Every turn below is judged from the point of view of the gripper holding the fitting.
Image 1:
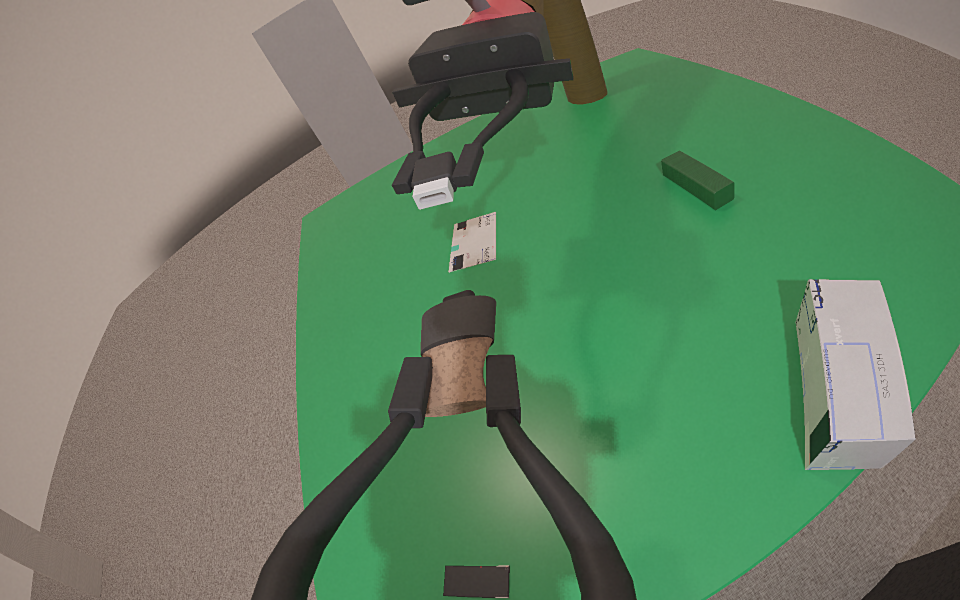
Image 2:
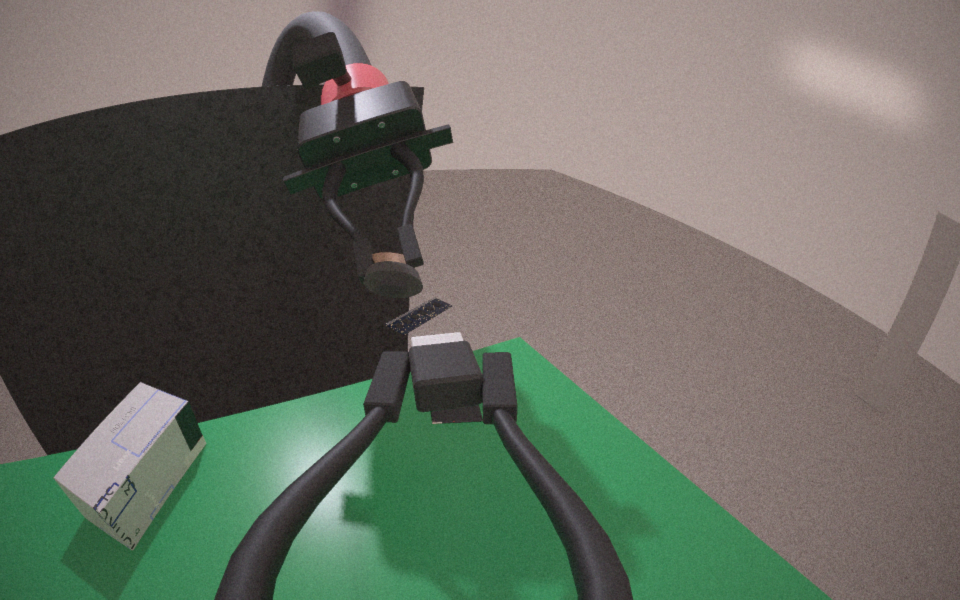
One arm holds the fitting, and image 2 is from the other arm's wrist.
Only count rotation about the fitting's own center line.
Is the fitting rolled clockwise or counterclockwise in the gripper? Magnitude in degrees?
26 deg counterclockwise

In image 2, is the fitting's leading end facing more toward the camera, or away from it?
toward

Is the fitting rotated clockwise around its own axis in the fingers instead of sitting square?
no
